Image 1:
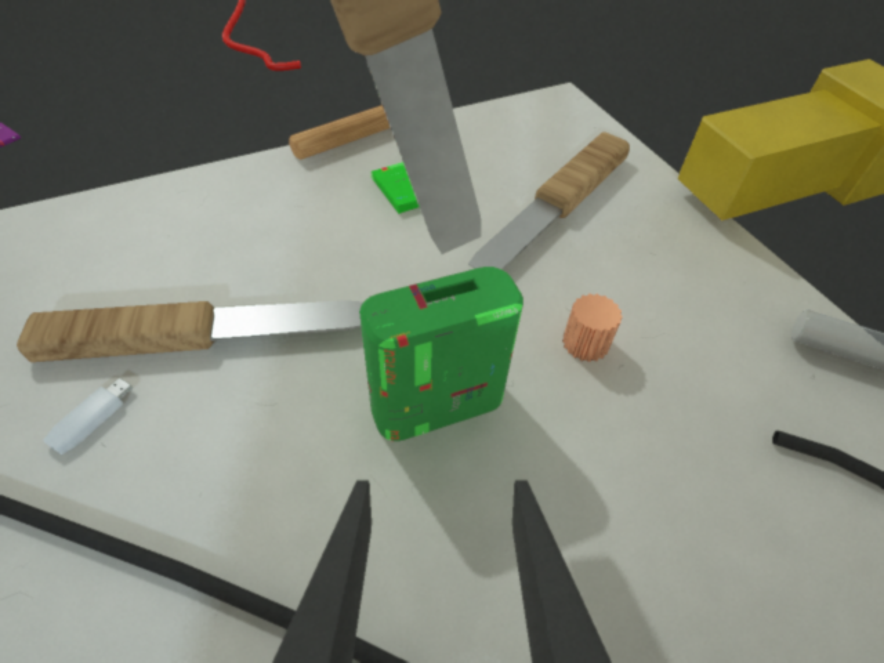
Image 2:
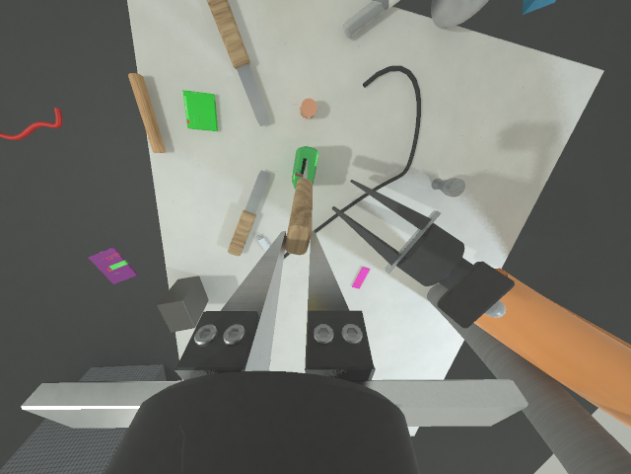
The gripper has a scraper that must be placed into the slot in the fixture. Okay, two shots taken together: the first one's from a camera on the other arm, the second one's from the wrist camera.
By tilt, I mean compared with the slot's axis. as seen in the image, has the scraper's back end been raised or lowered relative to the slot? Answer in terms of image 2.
it's been lowered.

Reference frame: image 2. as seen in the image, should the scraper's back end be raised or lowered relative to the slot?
it should be raised.

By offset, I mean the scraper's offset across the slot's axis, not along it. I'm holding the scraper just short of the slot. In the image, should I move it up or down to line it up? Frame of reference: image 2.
down

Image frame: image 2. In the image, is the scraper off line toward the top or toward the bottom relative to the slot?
Toward the top

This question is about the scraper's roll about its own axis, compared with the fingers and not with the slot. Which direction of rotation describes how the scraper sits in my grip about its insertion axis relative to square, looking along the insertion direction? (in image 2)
Clockwise

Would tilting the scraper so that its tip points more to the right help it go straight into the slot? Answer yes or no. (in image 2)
no

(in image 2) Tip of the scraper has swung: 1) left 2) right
2

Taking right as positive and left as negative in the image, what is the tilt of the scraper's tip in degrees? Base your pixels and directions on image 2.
8°
